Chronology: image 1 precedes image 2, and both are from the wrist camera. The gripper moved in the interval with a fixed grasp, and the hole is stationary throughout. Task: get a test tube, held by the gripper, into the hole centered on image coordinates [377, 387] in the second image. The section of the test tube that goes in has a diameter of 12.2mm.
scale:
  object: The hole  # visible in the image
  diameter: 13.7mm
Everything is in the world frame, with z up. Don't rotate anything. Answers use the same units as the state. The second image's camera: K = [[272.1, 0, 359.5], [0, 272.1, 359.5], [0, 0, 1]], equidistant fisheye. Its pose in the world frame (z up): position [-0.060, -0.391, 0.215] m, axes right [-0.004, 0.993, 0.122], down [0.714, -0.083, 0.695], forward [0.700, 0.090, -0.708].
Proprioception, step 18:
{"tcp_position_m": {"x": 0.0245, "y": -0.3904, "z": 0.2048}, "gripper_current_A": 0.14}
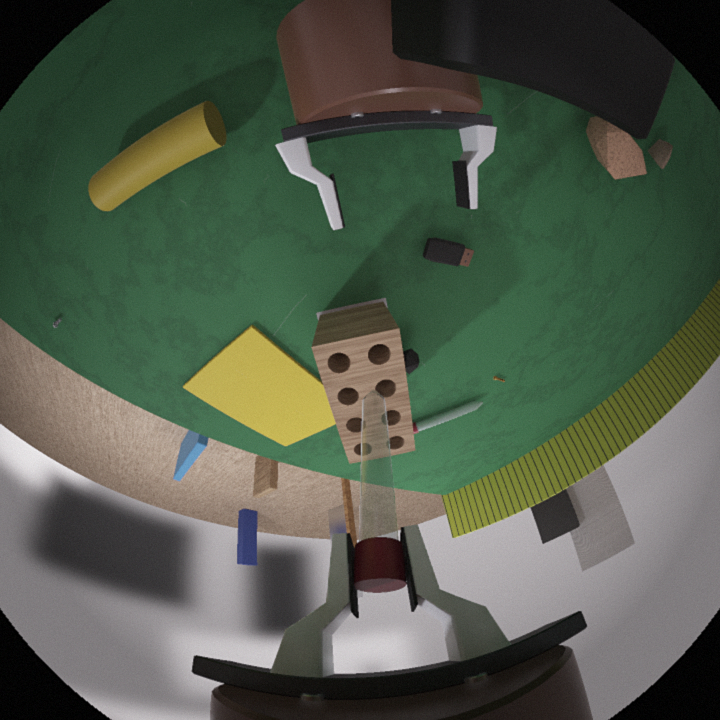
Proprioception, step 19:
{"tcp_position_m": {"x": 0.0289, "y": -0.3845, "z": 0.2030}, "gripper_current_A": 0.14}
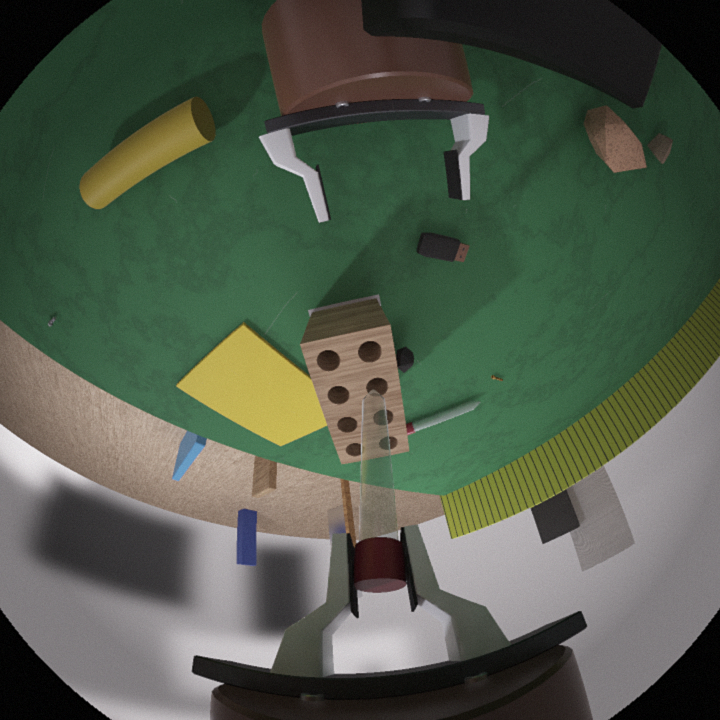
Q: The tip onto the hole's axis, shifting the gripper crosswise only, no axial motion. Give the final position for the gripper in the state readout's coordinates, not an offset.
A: {"x": 0.0335, "y": -0.3808, "z": 0.2047}
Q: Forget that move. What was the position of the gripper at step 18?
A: {"x": 0.0245, "y": -0.3904, "z": 0.2048}
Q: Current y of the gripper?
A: -0.3845 m
